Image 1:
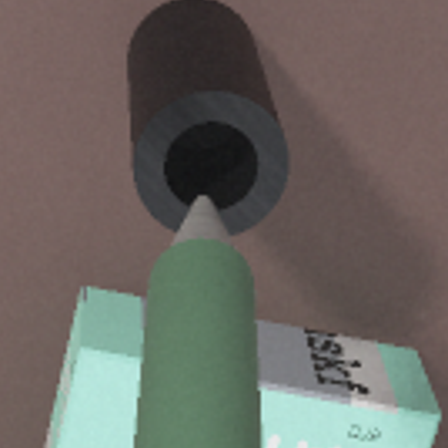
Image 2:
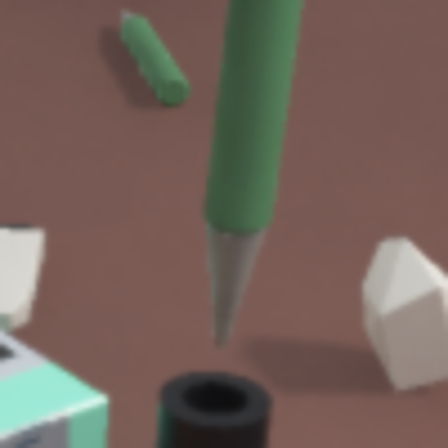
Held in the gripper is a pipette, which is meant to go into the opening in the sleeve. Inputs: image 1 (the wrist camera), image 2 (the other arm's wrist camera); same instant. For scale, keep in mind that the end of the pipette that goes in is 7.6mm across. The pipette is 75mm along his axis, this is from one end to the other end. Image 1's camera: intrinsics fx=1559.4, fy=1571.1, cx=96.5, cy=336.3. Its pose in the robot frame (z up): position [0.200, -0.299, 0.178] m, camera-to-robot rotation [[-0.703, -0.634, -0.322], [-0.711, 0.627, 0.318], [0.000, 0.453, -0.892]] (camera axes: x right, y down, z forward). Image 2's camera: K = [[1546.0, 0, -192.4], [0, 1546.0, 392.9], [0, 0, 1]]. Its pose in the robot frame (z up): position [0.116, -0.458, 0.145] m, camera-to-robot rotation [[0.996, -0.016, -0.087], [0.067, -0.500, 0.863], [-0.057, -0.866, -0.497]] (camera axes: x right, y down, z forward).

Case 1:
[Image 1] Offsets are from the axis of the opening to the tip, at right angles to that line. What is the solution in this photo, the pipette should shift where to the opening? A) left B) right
B
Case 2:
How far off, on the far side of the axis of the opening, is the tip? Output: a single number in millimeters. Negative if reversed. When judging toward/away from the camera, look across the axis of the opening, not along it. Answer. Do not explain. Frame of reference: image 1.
0.4
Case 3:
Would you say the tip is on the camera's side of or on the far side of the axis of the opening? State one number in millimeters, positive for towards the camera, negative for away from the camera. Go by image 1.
-0.4
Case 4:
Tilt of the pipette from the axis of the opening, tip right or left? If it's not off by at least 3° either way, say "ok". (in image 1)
right
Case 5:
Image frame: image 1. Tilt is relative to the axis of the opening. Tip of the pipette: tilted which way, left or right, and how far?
4° to the right
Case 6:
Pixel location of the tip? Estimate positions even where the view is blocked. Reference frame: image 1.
(203, 202)
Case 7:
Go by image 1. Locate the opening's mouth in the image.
(211, 167)
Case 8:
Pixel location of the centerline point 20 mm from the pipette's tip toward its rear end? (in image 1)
(201, 294)
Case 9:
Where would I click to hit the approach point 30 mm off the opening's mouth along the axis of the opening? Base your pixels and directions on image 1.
(235, 300)
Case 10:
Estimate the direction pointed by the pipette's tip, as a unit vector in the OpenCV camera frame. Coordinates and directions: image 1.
[0.07, -0.45, 0.89]
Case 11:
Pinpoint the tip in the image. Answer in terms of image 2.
(220, 345)
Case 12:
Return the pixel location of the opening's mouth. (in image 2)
(215, 398)
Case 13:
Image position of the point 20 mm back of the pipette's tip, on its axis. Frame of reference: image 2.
(238, 207)
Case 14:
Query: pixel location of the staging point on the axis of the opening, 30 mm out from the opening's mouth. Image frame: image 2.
(232, 196)
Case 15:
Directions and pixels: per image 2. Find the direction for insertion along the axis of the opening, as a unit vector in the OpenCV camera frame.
[0.06, 0.87, 0.50]
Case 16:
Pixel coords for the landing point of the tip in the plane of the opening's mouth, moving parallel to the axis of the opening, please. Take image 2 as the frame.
(216, 393)
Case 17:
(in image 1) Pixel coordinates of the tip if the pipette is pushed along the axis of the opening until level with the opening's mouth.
(198, 173)
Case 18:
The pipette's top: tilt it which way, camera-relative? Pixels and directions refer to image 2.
Toward the camera.
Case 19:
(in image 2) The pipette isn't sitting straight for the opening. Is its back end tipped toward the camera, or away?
Away
